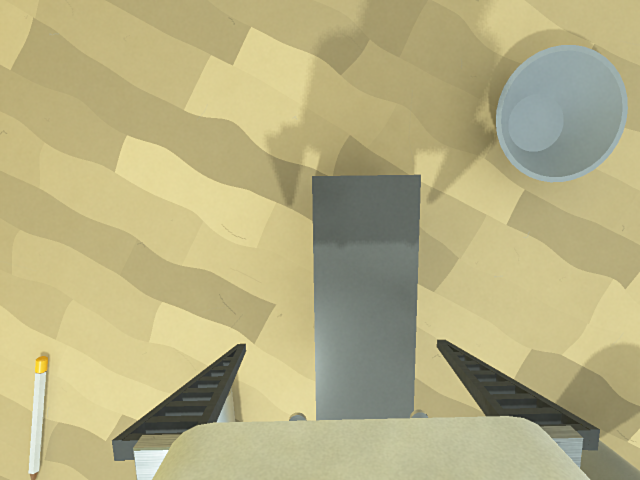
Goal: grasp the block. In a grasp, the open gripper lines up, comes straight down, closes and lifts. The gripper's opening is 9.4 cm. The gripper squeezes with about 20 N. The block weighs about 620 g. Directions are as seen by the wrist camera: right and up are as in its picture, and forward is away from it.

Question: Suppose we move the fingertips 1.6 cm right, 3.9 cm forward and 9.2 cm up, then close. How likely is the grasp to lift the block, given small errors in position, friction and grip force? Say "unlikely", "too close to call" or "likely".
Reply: unlikely
